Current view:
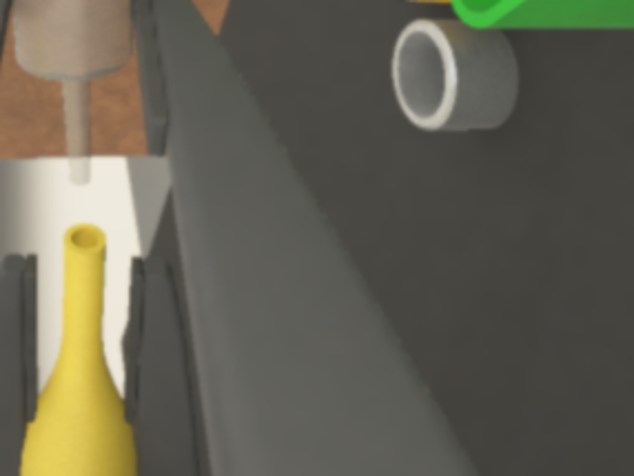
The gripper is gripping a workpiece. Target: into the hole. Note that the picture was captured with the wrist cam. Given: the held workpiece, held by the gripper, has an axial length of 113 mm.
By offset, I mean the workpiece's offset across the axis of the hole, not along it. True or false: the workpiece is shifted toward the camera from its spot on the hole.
False
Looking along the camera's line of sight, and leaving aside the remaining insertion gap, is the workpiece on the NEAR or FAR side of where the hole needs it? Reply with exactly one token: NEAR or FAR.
FAR
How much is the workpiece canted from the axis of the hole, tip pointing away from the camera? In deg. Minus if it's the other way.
-3
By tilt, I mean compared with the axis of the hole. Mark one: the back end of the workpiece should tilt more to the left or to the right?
right
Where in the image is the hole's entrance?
(85, 238)
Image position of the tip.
(80, 179)
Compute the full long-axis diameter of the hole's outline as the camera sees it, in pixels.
28
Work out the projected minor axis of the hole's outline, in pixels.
20
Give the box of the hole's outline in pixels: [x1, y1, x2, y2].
[70, 228, 99, 248]
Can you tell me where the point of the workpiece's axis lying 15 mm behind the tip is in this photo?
(77, 101)
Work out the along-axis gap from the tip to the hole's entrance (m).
0.011
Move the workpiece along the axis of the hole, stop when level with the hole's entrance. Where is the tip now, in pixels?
(79, 232)
